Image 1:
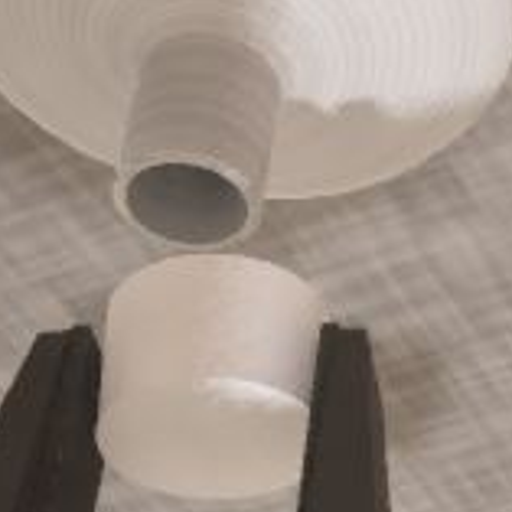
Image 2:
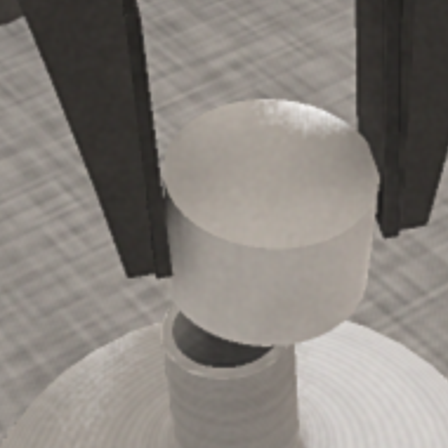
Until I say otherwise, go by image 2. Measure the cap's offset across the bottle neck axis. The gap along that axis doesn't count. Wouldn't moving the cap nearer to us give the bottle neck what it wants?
No
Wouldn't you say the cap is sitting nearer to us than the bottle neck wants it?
Yes
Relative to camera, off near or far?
Near
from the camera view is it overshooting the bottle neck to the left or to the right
to the right
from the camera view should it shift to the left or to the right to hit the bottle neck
to the left
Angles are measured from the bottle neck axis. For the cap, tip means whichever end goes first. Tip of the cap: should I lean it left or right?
Right.
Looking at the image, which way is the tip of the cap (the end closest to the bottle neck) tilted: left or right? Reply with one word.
left
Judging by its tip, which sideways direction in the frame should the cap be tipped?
Right
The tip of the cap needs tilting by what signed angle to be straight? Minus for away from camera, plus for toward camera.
+2°
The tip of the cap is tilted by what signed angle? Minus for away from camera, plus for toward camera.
-2°
